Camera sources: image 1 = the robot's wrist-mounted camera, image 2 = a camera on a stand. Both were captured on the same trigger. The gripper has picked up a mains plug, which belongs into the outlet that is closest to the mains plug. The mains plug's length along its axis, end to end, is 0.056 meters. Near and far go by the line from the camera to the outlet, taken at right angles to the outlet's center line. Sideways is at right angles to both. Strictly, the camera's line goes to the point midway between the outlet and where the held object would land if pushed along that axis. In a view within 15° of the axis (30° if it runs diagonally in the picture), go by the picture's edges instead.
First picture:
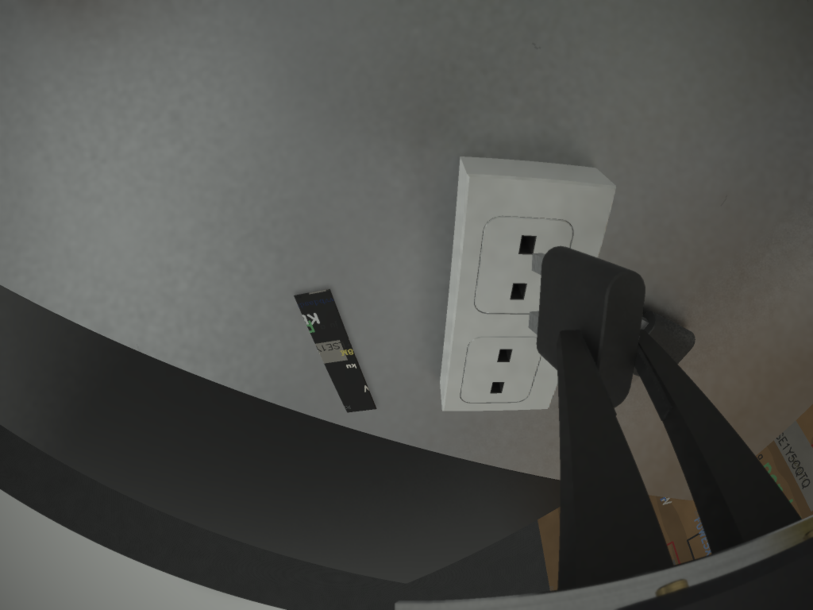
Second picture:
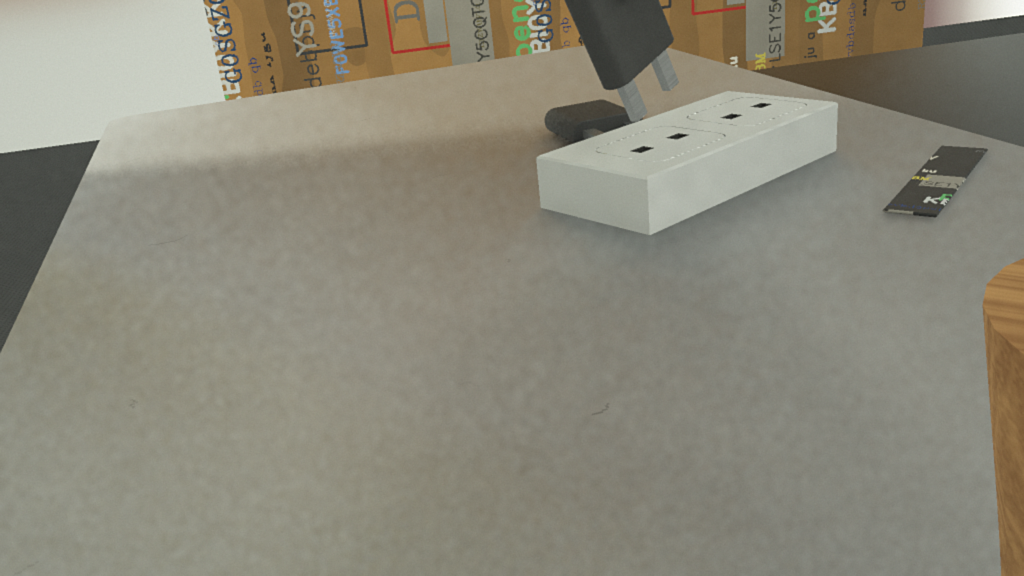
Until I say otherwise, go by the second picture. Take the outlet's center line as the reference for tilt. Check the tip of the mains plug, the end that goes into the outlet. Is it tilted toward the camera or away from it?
Away from it

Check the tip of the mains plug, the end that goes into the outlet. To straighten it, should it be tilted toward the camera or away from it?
Toward the camera

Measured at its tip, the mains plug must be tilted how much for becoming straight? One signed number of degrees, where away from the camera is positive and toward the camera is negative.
-10°

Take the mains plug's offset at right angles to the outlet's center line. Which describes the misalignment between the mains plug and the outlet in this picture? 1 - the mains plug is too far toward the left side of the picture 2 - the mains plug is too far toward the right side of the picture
1

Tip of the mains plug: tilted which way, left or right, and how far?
19° to the right

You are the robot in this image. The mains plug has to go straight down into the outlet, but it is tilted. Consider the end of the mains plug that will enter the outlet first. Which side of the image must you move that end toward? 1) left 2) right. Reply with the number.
1

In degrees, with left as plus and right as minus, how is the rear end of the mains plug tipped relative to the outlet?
+19°
